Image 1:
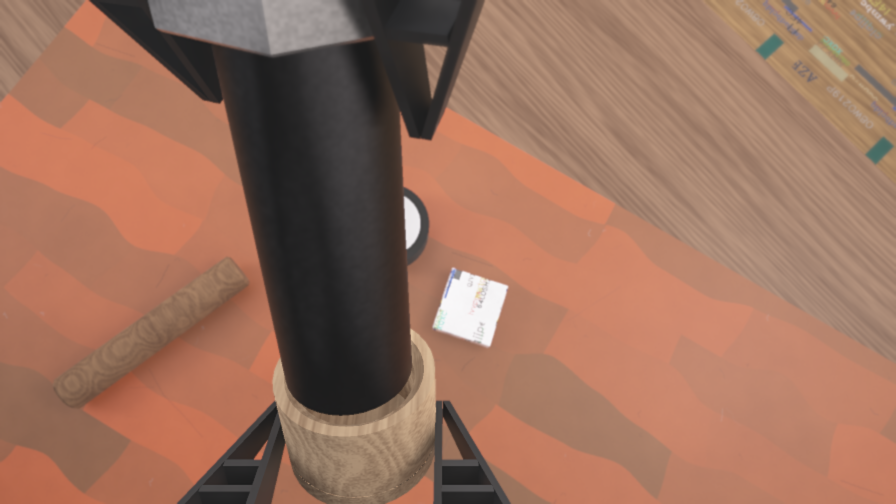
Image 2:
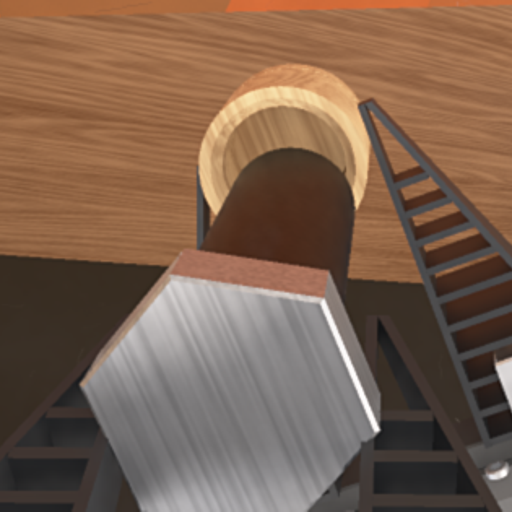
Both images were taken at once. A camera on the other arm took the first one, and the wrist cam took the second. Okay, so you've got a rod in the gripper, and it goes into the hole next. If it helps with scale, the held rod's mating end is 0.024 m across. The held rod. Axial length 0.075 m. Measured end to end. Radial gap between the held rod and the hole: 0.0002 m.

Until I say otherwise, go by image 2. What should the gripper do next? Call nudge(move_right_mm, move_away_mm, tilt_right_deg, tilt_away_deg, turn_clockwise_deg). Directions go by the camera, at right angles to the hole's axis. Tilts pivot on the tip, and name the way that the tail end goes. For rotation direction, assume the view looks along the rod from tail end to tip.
nudge(-4.1, -4.4, 0, 0, 0)

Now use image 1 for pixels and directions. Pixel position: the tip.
[349, 365]

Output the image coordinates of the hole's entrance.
[354, 370]

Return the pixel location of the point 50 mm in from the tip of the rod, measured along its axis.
[317, 122]

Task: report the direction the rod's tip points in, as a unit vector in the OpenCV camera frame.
[0.00, 0.80, 0.60]

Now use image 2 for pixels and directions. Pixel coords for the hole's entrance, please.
[283, 169]

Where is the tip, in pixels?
[292, 208]

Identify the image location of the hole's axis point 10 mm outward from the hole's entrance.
[277, 184]

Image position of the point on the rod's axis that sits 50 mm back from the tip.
[257, 320]

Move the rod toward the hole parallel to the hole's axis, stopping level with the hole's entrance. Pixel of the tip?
[296, 196]

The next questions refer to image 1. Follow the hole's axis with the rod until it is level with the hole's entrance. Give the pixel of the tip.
[352, 392]
